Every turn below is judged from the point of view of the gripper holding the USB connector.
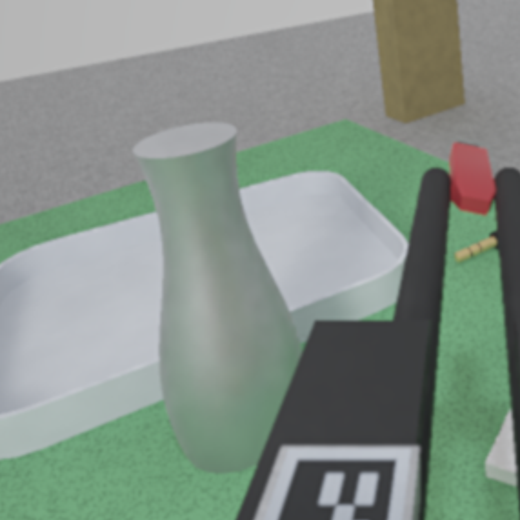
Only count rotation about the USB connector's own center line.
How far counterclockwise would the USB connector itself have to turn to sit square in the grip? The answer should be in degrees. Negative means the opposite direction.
+14
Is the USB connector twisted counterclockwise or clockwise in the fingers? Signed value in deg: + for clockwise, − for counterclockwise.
+14
